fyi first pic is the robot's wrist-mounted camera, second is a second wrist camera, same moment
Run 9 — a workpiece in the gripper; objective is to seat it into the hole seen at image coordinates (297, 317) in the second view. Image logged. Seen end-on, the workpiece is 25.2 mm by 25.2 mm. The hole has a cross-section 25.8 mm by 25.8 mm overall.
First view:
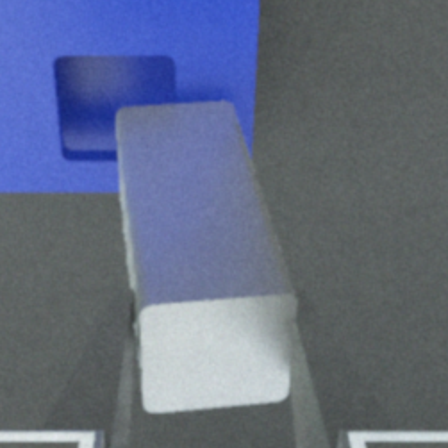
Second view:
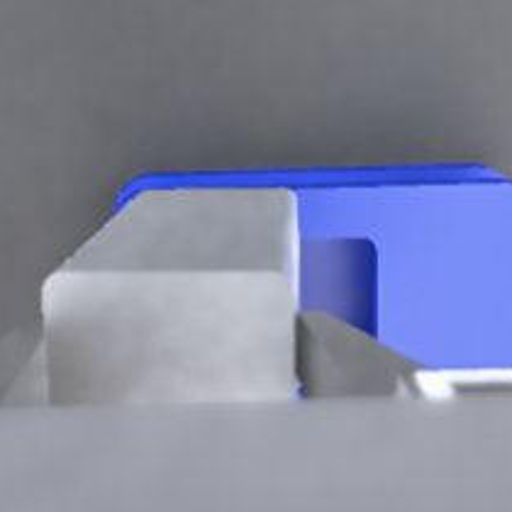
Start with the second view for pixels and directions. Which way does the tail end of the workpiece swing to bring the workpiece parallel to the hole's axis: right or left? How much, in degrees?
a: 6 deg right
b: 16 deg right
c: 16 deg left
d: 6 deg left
a

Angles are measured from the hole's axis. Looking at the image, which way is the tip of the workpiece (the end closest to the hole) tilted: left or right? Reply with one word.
right

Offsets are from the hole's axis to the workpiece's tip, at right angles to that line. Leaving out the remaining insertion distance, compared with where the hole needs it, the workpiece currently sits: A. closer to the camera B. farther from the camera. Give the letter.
A

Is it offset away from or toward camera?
Toward

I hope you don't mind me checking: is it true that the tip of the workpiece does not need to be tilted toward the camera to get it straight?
No

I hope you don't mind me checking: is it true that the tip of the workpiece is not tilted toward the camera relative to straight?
Yes

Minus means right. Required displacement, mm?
-10.1 mm

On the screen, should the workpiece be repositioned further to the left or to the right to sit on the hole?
It should be repositioned further to the right.

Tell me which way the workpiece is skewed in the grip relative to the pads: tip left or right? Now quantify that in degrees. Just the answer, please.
right, 7 deg
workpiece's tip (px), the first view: (175, 154)
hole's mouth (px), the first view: (116, 110)
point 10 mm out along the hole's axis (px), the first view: (113, 133)
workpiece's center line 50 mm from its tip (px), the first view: (208, 308)
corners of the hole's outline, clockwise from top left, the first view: (51, 55), (175, 55), (176, 161), (61, 161)
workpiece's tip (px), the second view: (217, 268)
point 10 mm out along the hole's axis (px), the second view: (304, 336)
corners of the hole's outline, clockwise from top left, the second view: (215, 241), (377, 236), (377, 391), (219, 395)
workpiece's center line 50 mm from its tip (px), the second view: (181, 361)
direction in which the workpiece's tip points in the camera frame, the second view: [0.12, -0.14, 0.98]
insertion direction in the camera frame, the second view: [0.00, -0.18, 0.98]
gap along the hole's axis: 3.0 mm
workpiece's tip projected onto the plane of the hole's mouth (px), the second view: (216, 264)
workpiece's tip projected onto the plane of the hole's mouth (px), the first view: (175, 147)

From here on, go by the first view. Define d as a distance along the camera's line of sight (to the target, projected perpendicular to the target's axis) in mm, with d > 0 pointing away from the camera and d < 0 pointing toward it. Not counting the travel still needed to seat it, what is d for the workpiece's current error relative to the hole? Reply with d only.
8.1

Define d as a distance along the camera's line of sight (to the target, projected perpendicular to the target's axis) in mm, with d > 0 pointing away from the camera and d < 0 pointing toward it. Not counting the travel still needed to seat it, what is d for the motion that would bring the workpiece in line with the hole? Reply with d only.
-8.1
